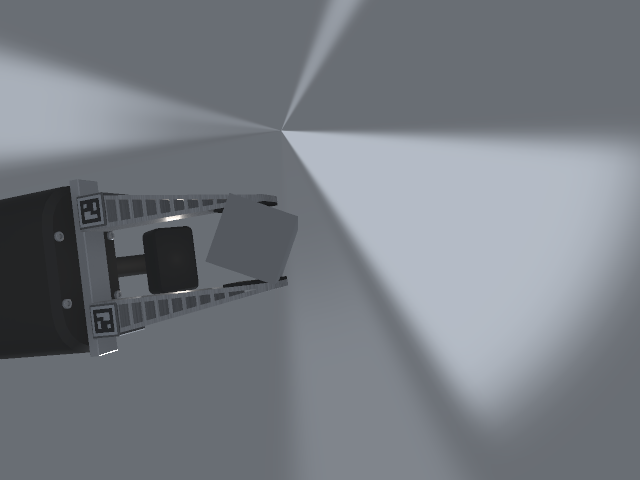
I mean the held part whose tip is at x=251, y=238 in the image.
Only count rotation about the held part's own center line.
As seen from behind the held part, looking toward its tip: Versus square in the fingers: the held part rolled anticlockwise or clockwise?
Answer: anticlockwise
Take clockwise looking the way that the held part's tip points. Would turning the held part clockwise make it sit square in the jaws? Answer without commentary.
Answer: yes
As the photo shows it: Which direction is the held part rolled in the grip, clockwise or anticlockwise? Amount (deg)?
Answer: clockwise, 26°
